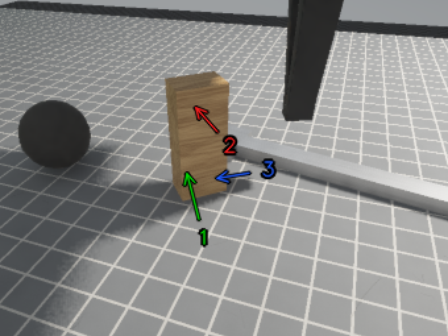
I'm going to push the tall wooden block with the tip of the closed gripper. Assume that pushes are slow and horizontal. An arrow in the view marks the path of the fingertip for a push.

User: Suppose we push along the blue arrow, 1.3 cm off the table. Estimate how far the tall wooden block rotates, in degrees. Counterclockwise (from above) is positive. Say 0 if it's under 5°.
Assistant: -17
